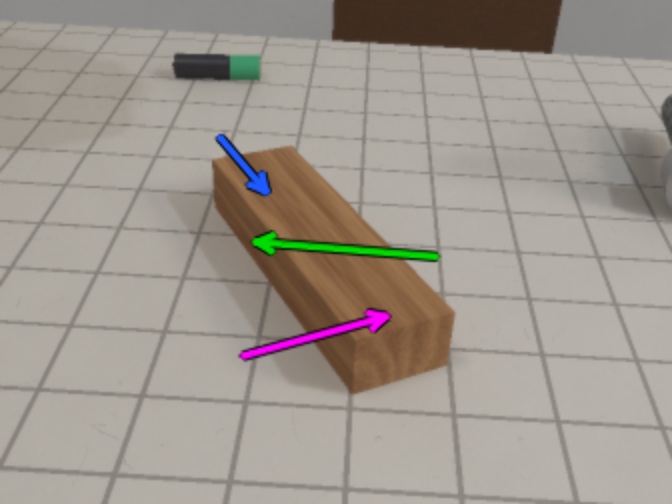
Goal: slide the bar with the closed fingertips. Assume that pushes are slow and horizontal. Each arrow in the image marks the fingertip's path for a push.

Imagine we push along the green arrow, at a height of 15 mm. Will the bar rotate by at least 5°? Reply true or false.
true
